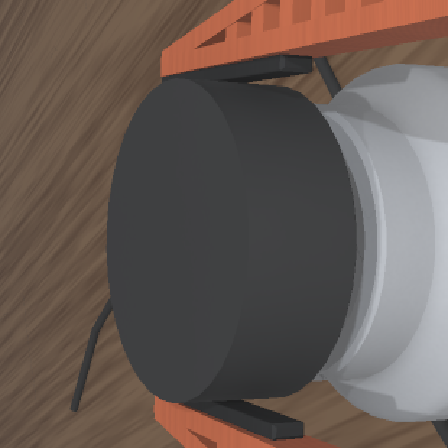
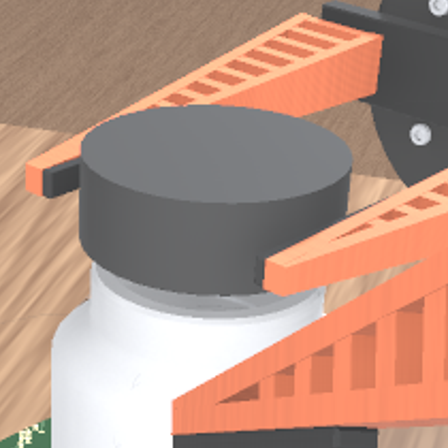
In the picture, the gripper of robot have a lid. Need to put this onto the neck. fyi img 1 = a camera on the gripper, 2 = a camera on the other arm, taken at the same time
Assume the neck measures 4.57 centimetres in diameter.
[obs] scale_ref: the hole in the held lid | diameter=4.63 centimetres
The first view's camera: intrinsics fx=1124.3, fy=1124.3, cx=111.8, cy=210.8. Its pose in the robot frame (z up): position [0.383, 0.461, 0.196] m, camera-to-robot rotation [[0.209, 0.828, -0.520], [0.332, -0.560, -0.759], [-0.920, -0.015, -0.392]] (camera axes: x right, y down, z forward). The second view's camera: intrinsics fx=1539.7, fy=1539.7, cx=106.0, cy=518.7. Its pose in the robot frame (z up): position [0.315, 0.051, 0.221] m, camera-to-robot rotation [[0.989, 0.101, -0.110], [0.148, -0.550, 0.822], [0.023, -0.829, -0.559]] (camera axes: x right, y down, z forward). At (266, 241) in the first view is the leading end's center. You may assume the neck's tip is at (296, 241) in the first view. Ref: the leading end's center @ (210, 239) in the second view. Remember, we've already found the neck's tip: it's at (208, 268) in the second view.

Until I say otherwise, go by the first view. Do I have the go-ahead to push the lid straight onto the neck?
Yes. It's lined up and straight, so slide it straight on.
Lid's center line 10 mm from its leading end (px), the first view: (211, 240)
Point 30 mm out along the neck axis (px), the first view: (131, 240)
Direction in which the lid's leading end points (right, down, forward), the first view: [0.92, 0.02, 0.39]
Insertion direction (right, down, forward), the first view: [0.92, 0.01, 0.39]
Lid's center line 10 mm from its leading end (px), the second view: (213, 189)
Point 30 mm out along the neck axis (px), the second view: (218, 117)
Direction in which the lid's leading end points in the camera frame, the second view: [-0.02, 0.83, 0.56]
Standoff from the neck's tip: 6.0 mm
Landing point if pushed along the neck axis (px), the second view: (208, 267)
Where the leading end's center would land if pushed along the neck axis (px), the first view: (297, 241)
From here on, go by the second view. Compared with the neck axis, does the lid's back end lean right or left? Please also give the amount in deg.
0 degrees
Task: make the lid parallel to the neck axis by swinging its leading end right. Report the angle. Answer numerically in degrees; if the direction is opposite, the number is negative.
0
